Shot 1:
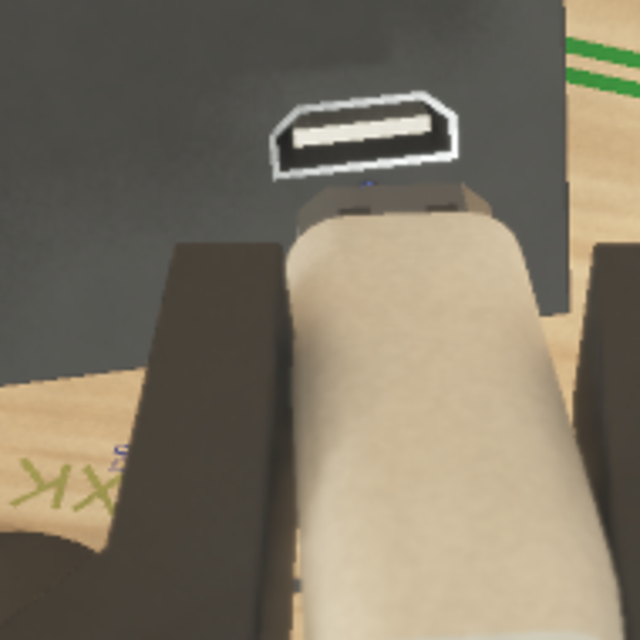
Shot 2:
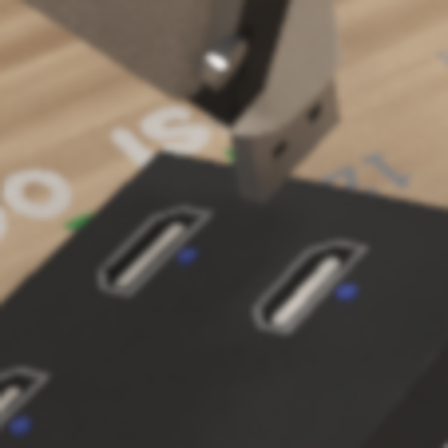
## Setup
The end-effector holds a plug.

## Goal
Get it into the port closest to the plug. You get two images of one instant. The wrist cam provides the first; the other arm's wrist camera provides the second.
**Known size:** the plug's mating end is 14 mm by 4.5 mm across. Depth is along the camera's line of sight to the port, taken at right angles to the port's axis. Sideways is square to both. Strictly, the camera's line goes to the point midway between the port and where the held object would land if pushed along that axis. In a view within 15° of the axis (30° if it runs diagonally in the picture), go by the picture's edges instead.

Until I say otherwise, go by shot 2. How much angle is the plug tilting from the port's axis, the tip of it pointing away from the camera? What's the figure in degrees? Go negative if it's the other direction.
8

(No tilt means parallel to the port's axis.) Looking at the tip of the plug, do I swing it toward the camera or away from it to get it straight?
Toward

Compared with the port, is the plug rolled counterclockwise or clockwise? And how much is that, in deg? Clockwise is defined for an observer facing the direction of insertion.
clockwise, 3°

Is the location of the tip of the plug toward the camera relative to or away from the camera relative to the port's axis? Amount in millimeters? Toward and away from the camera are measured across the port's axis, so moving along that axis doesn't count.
toward, 0.5 mm
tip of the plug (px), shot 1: (393, 211)
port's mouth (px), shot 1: (363, 134)
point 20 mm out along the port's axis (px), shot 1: (401, 222)
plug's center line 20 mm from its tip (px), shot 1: (418, 359)
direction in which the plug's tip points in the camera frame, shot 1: [-0.10, -0.58, 0.81]
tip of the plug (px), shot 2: (284, 157)
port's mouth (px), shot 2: (304, 284)
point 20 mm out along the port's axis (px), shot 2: (269, 119)
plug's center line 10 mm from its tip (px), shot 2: (271, 79)
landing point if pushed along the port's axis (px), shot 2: (311, 285)
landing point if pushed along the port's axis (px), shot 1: (364, 143)
